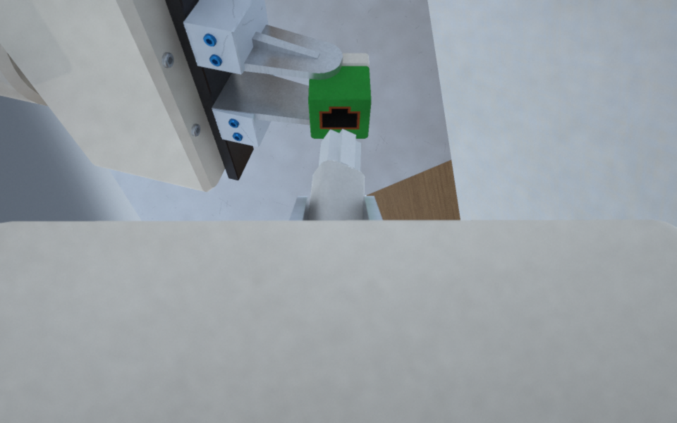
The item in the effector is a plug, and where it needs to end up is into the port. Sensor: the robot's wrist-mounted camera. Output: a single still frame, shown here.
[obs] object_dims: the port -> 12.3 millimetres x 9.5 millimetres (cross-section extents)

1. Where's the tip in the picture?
(341, 141)
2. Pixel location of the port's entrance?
(339, 120)
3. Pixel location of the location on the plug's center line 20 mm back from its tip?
(338, 187)
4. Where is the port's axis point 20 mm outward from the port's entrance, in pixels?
(340, 166)
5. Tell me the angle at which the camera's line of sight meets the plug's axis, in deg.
44
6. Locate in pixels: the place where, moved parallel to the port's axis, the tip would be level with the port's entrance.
(340, 117)
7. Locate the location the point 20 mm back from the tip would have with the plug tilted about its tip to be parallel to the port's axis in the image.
(341, 191)
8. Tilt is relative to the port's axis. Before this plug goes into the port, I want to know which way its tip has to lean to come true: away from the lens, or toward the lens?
Toward the lens
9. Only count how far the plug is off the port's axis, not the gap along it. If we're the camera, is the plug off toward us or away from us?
toward us
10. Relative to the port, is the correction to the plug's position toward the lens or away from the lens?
Away from the lens
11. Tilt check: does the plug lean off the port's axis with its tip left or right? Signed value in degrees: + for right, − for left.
+3
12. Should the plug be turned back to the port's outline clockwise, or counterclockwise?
counterclockwise
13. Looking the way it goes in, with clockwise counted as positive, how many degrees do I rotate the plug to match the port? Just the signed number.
-28
